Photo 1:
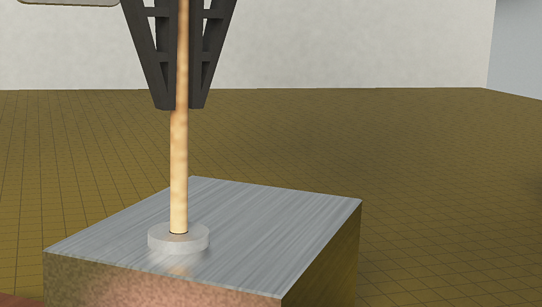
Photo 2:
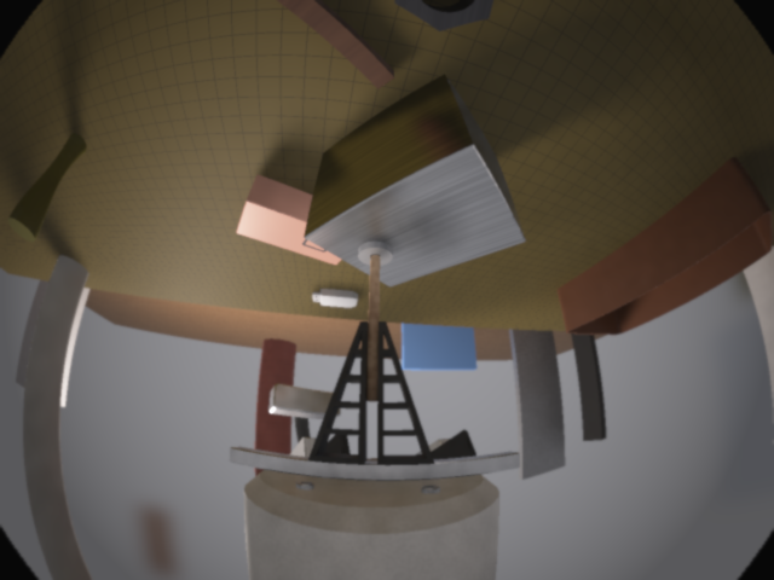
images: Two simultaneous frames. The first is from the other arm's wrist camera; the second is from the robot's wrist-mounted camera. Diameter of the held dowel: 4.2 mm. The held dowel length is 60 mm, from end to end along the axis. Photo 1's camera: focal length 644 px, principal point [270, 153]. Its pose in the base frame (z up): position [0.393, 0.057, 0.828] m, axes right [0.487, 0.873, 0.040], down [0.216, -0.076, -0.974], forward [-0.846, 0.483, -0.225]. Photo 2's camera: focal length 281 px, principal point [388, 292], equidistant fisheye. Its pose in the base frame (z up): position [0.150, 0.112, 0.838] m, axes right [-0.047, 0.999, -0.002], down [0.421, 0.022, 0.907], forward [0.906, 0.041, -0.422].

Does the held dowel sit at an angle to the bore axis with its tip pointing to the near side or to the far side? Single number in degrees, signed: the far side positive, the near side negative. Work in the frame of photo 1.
0
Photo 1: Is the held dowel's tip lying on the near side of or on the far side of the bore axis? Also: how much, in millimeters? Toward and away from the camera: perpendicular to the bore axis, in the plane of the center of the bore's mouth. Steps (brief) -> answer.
Photo 1: tip at [178, 230], bore at [178, 231]
Photo 2: tip at [375, 257], bore at [375, 257]
Let g be the gap along the axis, d the offset away from photo 1's camera, and s the offset to the right in photo 1
s ≈ 0.0 mm
In photo 1 it looks 0.1 mm out along the axis: 0.94 g + 0.34 d = 0.1
In photo 2 it looks 0.2 mm out along the axis: 0.85 g - 0.5 d + 0.19 s = 0.2
Solving: g = 0.2 mm, d = -0.1 mm
Final answer: near side, 0.1 mm
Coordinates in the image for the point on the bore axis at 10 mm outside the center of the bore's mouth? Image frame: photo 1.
[179, 191]
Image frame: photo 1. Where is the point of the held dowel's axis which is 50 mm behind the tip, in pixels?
[179, 20]
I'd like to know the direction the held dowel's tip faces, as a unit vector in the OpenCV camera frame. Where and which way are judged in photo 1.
[-0.04, 0.97, 0.22]
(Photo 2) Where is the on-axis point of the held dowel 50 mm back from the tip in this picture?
[372, 375]
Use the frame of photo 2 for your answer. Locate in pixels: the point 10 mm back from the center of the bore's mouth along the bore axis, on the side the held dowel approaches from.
[374, 277]
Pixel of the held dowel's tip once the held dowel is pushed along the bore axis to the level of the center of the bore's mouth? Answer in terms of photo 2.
[375, 257]
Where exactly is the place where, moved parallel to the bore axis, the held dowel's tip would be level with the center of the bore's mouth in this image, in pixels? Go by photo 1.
[178, 231]
